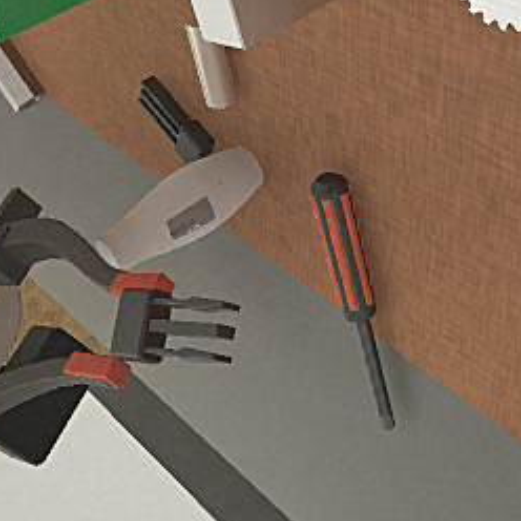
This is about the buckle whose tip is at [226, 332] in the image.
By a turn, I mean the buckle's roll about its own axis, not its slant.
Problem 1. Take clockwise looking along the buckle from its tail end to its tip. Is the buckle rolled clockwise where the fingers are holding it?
Yes
